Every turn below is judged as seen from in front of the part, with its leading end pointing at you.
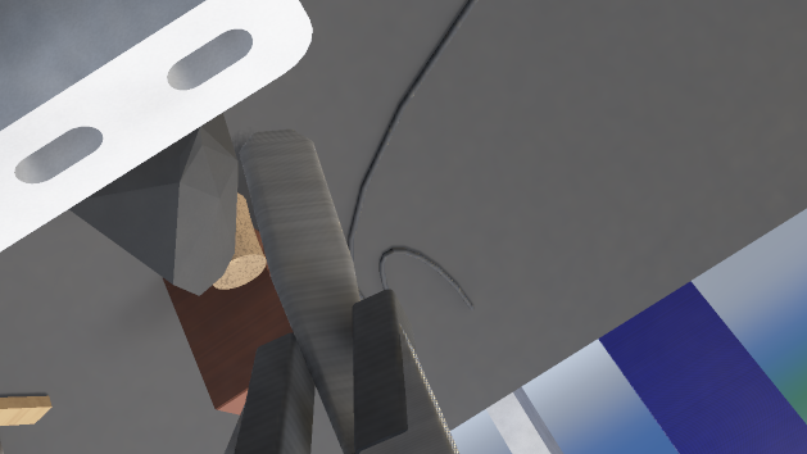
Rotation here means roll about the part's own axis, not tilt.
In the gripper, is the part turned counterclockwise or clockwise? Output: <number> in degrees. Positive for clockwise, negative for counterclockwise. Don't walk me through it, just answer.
-31
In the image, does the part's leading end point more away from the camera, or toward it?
Away
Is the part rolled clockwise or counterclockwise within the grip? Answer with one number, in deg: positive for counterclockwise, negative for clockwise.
+31
